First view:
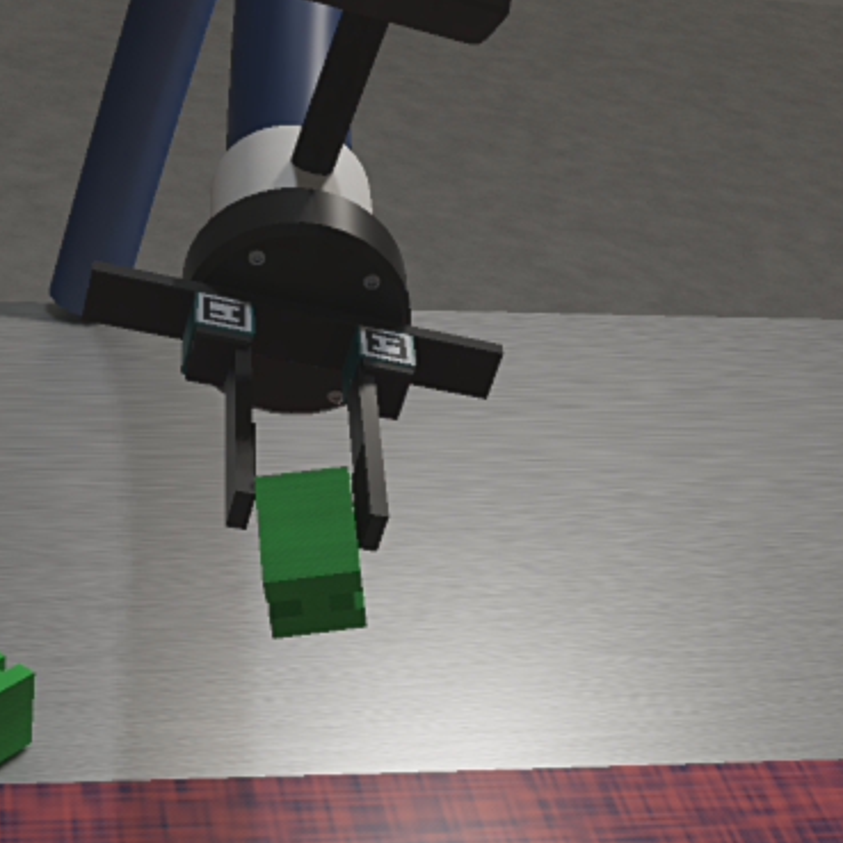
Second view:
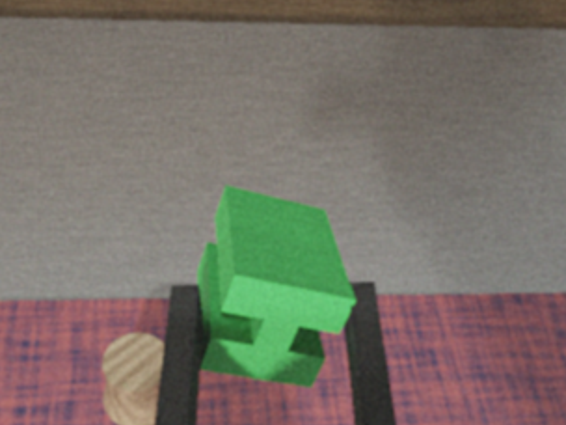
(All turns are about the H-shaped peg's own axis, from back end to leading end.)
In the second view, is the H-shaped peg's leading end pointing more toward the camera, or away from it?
Away
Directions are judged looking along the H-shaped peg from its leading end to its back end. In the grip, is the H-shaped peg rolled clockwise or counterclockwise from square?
Counterclockwise
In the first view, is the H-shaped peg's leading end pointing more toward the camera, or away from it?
Toward
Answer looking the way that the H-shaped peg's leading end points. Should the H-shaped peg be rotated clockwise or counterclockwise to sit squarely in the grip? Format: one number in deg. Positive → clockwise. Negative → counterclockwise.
-19
